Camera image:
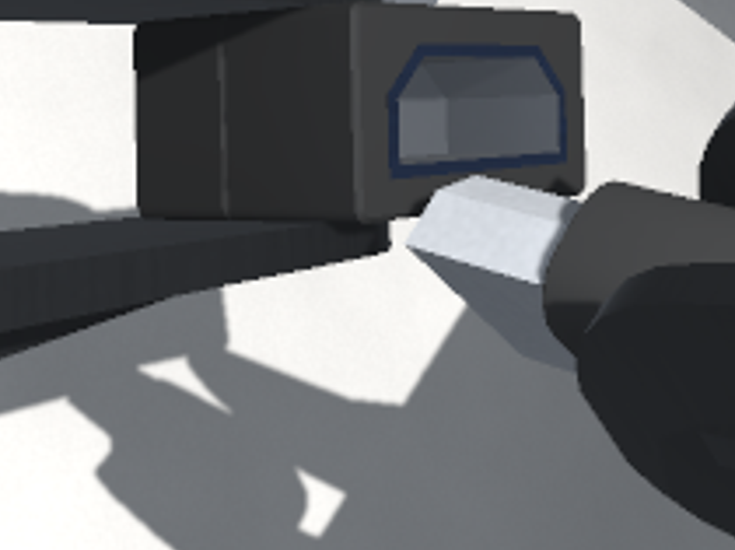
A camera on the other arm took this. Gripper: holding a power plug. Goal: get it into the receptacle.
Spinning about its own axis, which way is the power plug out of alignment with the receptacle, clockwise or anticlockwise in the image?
It's out clockwise.
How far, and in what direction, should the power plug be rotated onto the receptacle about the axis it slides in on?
37 degrees counterclockwise
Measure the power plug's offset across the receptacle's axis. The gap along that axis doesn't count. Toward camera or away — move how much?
2 mm away from the camera.
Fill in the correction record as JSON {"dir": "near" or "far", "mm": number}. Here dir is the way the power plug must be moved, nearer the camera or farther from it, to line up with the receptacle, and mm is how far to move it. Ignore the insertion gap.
{"dir": "far", "mm": 2}
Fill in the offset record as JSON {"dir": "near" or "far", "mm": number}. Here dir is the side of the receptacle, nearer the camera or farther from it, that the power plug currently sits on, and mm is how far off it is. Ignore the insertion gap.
{"dir": "near", "mm": 2}
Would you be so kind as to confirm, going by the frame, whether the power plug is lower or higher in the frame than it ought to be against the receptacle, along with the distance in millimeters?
Lower, 11 mm
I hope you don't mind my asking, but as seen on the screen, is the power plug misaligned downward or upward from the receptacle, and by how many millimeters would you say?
Downward, 11 mm
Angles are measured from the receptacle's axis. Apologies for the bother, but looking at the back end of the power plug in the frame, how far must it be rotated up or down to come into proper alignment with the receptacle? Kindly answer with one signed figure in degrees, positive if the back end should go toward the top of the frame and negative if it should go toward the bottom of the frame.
+11°
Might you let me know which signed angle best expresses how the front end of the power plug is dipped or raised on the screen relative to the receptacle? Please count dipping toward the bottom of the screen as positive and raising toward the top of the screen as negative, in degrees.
-11°
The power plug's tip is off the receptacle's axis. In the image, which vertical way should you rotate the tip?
Down
